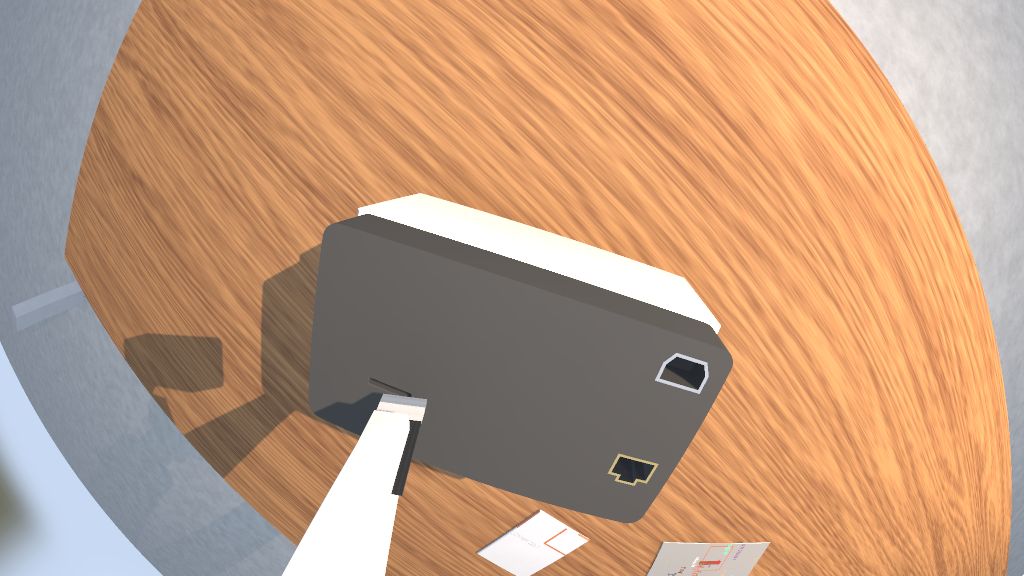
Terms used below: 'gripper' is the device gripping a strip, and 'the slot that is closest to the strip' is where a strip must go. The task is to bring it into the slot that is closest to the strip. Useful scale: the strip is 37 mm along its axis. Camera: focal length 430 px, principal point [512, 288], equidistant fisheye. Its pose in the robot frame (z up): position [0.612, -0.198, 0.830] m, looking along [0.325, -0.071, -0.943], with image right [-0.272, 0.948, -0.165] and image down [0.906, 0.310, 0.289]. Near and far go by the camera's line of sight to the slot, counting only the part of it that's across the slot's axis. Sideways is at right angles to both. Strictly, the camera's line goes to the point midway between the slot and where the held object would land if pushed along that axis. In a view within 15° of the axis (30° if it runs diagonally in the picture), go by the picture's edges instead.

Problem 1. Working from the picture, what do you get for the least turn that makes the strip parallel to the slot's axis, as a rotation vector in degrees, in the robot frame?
[11, -2, 0]
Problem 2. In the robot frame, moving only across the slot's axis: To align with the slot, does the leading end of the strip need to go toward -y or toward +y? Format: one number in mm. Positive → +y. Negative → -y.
-6.8
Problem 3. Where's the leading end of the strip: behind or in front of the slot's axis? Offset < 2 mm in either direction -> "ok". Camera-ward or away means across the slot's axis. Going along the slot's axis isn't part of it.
in front
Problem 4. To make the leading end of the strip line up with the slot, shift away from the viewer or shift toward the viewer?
away
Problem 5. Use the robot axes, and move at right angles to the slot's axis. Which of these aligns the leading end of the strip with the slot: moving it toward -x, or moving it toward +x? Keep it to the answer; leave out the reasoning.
+x
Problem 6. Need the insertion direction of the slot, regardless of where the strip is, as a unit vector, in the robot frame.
[0.00, 0.00, -1.00]
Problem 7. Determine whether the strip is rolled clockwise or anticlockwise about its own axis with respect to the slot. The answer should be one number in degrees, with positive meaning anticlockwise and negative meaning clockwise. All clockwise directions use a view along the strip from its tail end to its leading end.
10
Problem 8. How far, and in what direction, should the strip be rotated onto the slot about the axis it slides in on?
10 degrees clockwise
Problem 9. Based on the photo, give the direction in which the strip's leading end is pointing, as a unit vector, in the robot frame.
[-0.04, -0.18, -0.98]
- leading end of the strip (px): [405, 398]
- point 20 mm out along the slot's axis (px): [360, 423]
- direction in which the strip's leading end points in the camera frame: [0.00, -0.38, 0.93]
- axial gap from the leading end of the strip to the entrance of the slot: 4.0 mm
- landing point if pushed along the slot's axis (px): [410, 391]
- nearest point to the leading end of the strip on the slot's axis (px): [383, 395]
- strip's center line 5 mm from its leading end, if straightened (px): [398, 406]
